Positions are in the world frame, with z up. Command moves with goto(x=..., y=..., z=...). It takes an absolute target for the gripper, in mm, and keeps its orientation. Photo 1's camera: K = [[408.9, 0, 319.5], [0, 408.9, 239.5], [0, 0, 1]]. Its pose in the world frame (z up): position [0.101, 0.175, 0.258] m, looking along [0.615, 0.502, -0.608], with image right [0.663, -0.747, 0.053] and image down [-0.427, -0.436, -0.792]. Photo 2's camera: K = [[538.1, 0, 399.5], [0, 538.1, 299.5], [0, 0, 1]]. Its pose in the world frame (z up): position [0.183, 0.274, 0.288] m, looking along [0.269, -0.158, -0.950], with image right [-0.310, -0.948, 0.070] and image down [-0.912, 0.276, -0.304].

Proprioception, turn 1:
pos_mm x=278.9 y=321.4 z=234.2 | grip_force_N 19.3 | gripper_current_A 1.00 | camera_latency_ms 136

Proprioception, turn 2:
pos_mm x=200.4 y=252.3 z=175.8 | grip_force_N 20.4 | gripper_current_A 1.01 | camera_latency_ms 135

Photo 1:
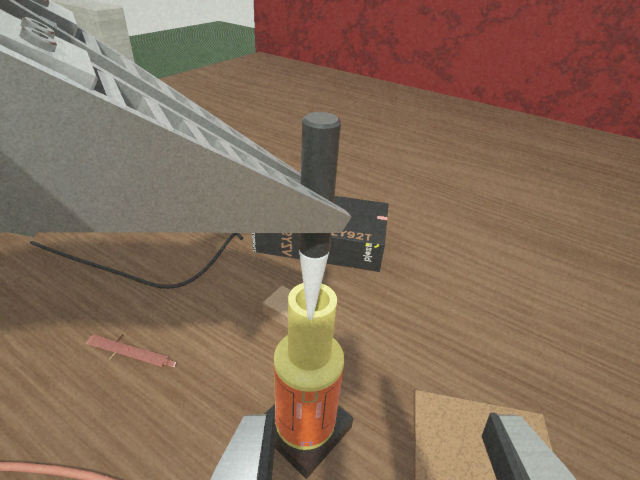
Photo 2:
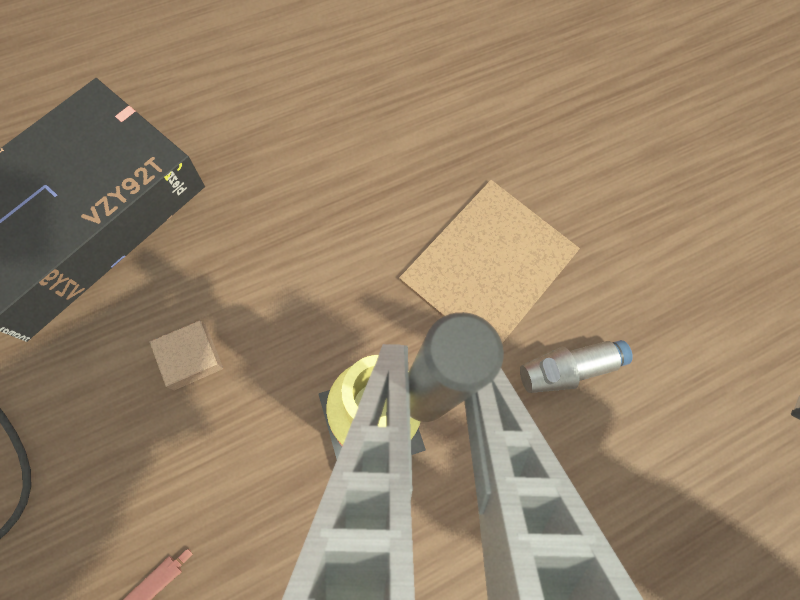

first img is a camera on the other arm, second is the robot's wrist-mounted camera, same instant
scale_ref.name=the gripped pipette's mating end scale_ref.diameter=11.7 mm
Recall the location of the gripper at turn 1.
x=278.9 y=321.4 z=234.2
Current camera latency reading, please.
135 ms
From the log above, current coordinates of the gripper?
x=200.4 y=252.3 z=175.8
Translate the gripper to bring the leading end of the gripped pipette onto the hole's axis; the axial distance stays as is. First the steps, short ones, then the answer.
Now at x=200.4 y=252.3 z=175.8
Move by x=9.7 y=7.4 z=0.0
x: 200.4 + 9.7 = 210.1
y: 252.3 + 7.4 = 259.7
z: 175.8 + 0.0 = 175.8
So: goto(x=210.1, y=259.7, z=175.8)
